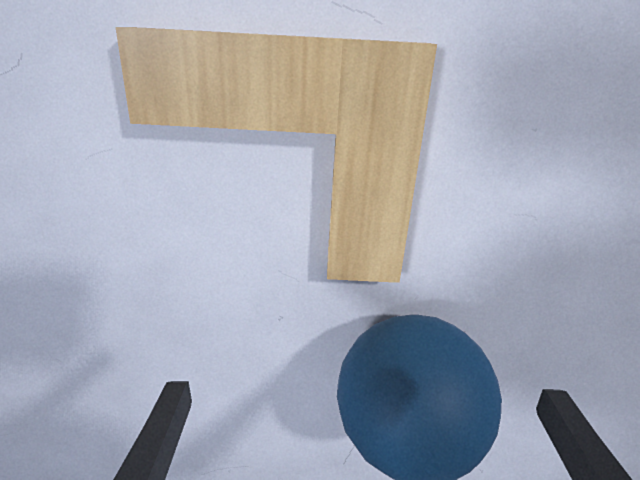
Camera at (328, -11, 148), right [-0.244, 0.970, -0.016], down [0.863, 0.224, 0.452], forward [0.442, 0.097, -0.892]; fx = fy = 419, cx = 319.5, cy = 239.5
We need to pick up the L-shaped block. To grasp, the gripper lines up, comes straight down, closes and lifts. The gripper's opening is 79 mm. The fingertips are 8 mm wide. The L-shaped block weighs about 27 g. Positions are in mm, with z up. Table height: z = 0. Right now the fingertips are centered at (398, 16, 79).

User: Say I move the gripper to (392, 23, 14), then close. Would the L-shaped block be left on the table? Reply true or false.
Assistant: true

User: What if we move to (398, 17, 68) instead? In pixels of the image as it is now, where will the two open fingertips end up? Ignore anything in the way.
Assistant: (205, 358) and (522, 365)
